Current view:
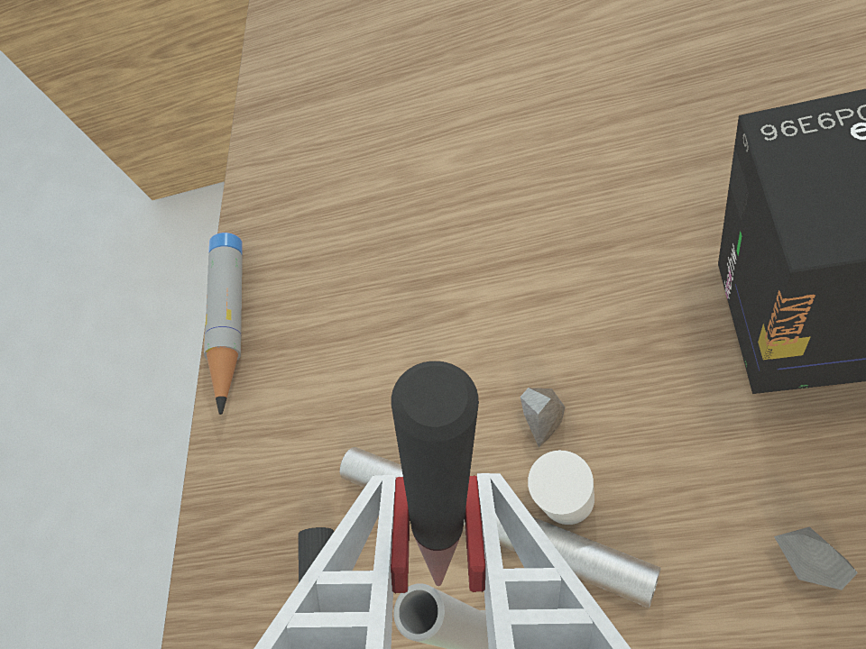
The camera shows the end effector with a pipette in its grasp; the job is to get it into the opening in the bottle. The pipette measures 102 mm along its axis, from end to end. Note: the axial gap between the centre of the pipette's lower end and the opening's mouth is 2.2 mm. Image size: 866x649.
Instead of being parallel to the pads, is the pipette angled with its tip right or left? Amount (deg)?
0 deg
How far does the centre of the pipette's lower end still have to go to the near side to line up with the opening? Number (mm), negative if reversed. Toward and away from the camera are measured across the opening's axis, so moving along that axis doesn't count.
-3
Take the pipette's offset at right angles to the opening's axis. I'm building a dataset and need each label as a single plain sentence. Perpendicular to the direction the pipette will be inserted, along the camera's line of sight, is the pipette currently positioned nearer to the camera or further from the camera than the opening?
It is positioned nearer to the camera.
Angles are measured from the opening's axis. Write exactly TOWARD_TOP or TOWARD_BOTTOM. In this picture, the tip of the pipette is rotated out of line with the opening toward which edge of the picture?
TOWARD_BOTTOM
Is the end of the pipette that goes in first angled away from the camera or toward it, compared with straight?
away
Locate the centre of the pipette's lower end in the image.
(438, 582)
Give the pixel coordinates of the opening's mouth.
(418, 611)
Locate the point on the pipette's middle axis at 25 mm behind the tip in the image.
(438, 560)
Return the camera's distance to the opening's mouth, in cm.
16.1 cm
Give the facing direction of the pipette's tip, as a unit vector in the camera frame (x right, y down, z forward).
[0.02, 0.50, 0.87]
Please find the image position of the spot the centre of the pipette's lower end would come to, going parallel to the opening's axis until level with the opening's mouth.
(441, 583)
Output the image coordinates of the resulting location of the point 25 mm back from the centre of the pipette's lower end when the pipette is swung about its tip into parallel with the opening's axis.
(402, 563)
